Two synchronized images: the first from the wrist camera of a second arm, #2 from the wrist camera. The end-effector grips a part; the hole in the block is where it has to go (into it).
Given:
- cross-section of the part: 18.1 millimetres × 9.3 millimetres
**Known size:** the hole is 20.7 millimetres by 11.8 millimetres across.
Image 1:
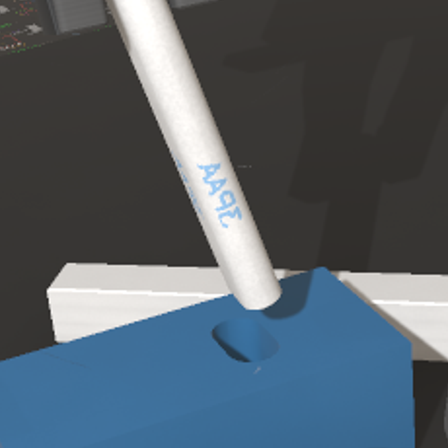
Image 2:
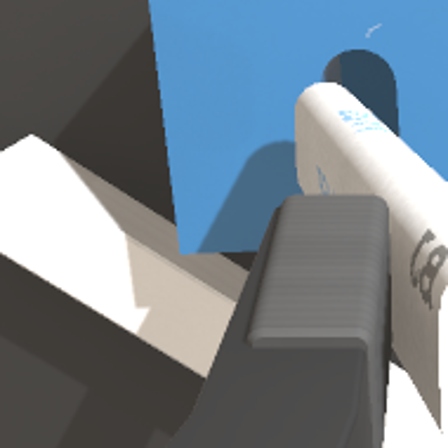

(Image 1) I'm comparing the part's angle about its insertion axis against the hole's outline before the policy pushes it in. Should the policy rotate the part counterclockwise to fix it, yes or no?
Yes.
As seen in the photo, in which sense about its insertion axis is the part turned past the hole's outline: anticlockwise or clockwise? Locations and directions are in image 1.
clockwise
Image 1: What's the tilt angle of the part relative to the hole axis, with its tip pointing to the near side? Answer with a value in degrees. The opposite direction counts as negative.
-5
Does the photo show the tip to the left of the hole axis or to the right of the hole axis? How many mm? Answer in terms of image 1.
Right, 3 mm
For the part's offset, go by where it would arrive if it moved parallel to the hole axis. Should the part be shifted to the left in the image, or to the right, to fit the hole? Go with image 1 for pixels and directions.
It should be shifted to the left.
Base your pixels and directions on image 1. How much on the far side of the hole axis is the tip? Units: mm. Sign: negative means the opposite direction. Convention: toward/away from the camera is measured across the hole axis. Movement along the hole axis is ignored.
3
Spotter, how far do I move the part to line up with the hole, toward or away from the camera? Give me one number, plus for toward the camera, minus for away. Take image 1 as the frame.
+3 mm
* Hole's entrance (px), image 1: (244, 339)
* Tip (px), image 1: (254, 288)
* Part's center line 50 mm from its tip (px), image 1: (176, 98)
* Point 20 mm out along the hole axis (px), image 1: (236, 261)
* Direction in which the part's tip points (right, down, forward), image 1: [0.35, 0.76, 0.55]
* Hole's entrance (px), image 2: (360, 114)
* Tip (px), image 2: (326, 142)
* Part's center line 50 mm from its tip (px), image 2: (396, 232)
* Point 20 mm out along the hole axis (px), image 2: (348, 141)
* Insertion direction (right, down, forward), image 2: [-0.03, -0.30, 0.95]
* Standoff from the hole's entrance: 11 mm
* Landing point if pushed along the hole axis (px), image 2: (334, 127)
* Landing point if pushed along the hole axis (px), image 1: (258, 330)
